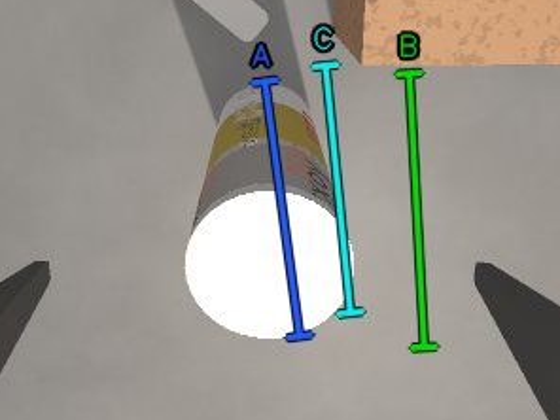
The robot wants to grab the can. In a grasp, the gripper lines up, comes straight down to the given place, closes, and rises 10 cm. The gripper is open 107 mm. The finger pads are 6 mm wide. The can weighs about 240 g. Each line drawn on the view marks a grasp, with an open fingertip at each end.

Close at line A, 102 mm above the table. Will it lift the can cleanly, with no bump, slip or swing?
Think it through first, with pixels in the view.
Open fingertips: (265, 81) and (299, 336)
Way in: clear.
The fingers overlap it by 32 mm from their tips.
Width at the pads: 52 mm
Once gripped, the pads press on it head-on.
Weight: about 240 g
Center of mass: (266, 177), 6 mm horizontally from the middle of where it's gripped
The pads can hold that.
Answer: Yes
